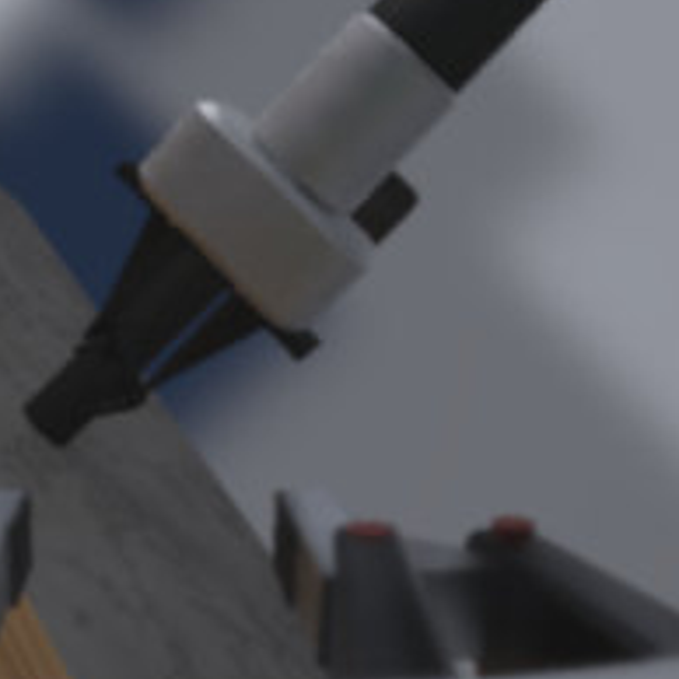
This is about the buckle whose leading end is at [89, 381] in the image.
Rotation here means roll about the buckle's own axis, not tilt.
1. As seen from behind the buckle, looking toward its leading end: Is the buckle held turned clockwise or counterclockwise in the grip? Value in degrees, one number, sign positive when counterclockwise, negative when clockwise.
31
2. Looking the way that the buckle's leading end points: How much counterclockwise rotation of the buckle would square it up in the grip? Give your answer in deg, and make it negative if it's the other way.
-31
